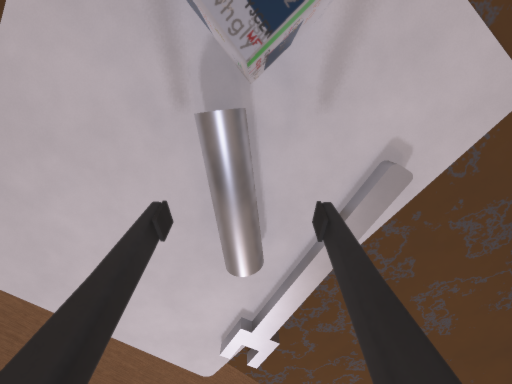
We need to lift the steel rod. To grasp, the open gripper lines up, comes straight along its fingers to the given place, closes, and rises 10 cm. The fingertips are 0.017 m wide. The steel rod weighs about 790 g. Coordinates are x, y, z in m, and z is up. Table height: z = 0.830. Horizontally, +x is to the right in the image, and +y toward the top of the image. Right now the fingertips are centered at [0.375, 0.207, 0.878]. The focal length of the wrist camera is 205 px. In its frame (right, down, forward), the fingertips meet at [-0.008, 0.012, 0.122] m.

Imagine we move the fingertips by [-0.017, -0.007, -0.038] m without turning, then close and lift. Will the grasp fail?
No.
